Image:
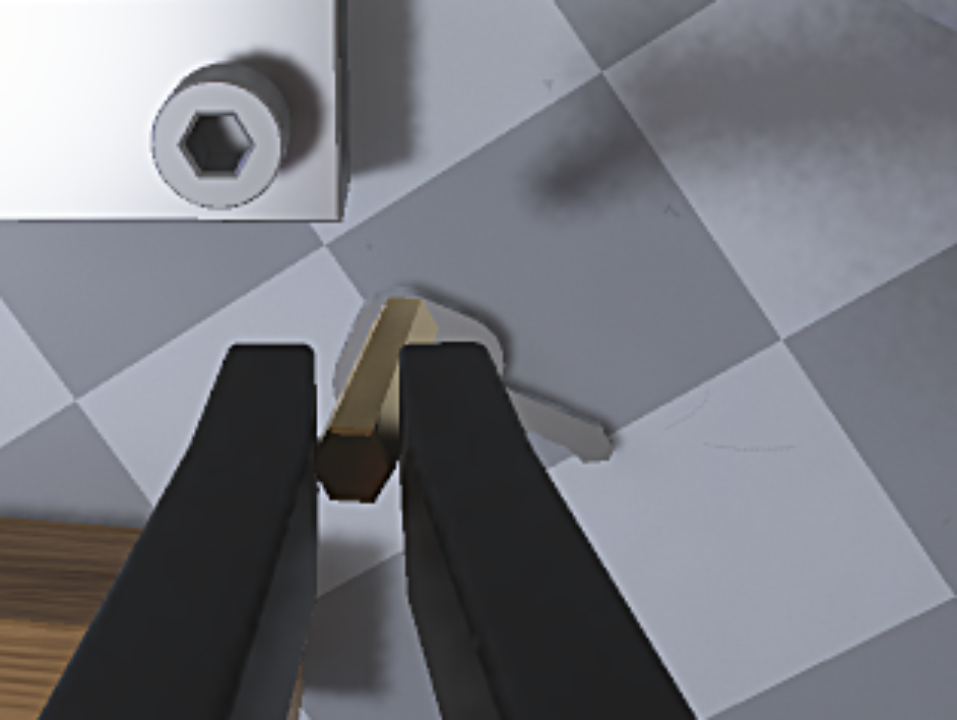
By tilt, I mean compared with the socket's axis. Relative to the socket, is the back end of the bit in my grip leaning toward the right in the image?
No
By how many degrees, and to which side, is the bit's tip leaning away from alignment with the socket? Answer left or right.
6 degrees, right
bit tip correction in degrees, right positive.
-6
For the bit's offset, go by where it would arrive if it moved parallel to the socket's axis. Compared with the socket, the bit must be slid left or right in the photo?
Left
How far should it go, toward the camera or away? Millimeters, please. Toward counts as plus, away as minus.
+13.1 mm
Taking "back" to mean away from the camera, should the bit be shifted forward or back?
forward
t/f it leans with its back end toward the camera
true
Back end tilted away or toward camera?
toward
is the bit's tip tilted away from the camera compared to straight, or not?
yes
